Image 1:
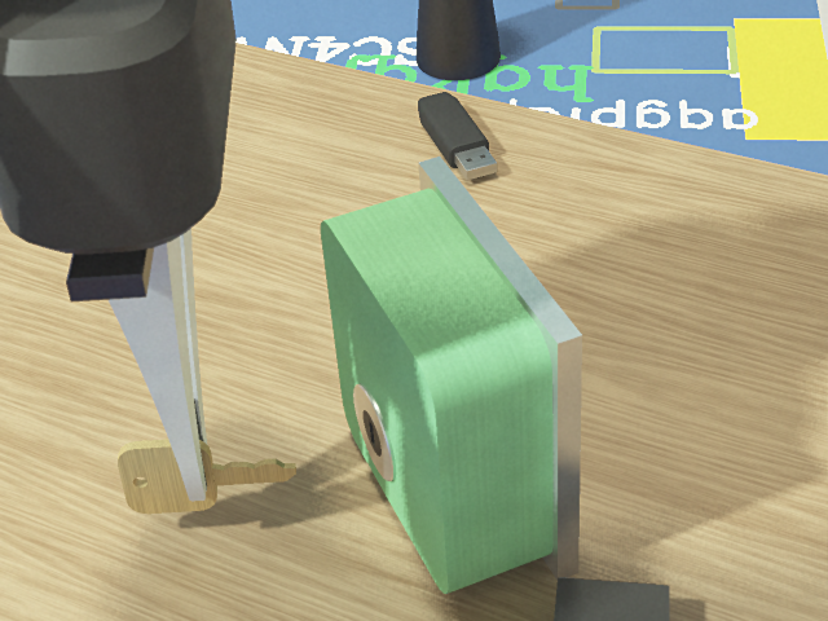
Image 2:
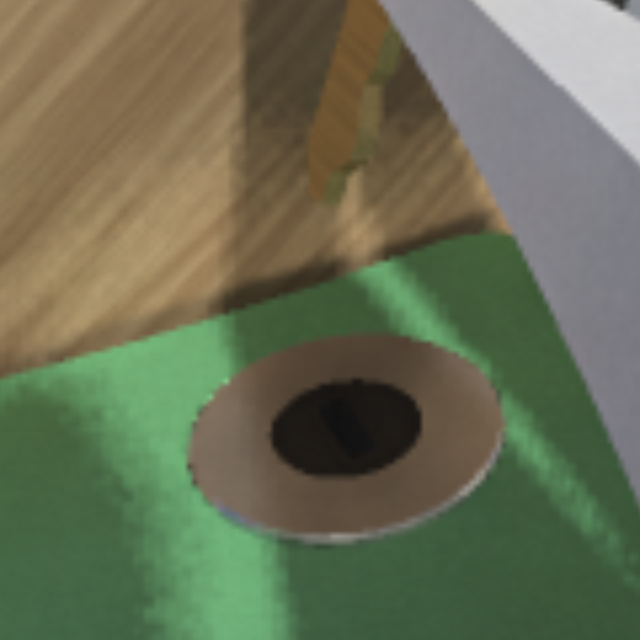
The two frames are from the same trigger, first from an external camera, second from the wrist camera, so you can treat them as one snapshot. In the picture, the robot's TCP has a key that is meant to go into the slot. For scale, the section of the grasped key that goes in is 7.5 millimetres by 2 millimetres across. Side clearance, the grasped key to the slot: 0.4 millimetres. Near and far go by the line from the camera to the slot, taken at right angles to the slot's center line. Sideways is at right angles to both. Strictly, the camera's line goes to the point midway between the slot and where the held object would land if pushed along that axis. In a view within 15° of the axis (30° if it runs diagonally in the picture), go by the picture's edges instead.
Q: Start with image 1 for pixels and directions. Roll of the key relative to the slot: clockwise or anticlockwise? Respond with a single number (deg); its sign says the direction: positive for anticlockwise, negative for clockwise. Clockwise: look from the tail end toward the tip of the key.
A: 2
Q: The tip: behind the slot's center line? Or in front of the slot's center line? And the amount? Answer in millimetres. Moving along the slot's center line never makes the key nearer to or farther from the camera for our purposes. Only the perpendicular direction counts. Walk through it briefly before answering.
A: Image 1: tip at [295, 468], slot at [372, 433]
Image 2: tip at [324, 198], slot at [346, 427]
Let g be the gap along the axis, d the offset away from image 1's camera, and s the offset downward in image 1
s ≈ 2.2 mm
In image 1 it looks 22.8 mm out along the axis: 0.98 g + 0.21 d = 22.8
In image 2 it looks 19.2 mm out along the axis: 0.76 g + 0.6 d + 0.24 s = 19.2
Solving: g = 22.8 mm, d = 2.3 mm
=> behind, 2.3 mm
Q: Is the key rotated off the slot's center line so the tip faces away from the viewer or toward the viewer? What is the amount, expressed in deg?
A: toward, 14 deg
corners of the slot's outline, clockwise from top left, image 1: [369, 419], [372, 426], [375, 446], [371, 440]
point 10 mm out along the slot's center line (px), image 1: [338, 445]
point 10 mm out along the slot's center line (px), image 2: [344, 339]
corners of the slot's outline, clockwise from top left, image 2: [315, 407], [343, 397], [378, 449], [349, 459]
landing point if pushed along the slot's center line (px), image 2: [332, 409]
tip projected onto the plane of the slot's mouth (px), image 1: [373, 441]
